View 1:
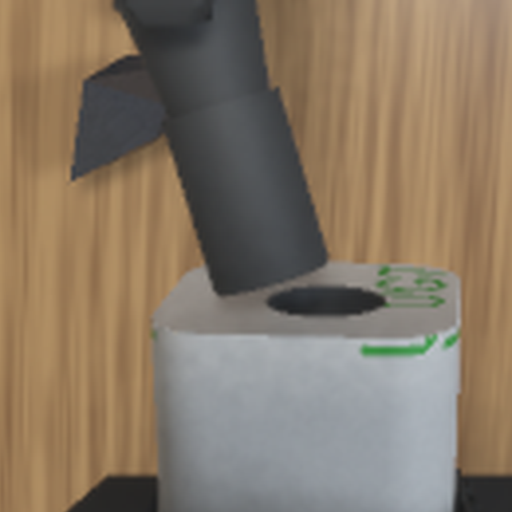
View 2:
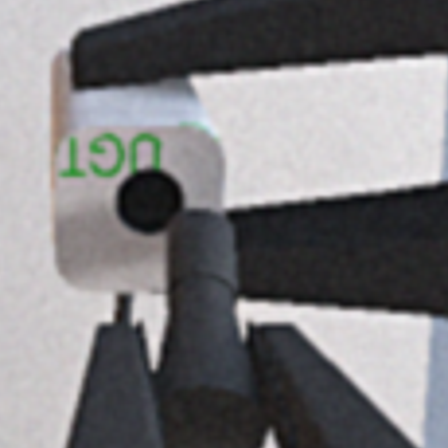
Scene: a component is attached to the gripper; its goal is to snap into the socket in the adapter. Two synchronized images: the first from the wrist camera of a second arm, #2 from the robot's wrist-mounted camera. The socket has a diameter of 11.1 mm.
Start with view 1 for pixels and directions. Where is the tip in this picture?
(272, 278)

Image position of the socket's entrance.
(325, 300)

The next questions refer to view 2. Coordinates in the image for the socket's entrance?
(149, 201)

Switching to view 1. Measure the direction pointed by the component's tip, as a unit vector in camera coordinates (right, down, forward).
[0.28, 0.92, 0.28]

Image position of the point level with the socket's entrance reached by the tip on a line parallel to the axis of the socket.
(273, 321)

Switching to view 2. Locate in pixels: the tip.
(199, 233)

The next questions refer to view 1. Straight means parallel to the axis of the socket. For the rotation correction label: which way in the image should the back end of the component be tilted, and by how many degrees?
Right, 16°

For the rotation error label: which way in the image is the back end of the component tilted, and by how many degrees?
Left, 16°

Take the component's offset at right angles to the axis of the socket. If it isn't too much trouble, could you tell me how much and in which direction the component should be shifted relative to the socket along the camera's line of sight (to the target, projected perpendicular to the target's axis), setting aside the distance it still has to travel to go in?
7 mm away from the camera

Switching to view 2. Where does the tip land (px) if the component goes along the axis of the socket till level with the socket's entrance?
(196, 224)

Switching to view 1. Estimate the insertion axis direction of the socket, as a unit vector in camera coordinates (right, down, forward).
[0.01, 0.91, 0.40]

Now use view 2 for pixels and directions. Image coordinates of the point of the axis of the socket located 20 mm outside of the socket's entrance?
(161, 247)

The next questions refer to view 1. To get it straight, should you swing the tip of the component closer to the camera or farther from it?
farther

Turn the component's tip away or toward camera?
away

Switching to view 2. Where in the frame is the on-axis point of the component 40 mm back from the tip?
(205, 418)

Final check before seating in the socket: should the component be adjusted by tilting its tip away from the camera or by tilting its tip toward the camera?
It should be adjusted by tilting its tip 15° away from the camera.

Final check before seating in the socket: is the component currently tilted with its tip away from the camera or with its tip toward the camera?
It is tilted with its tip 15° toward the camera.
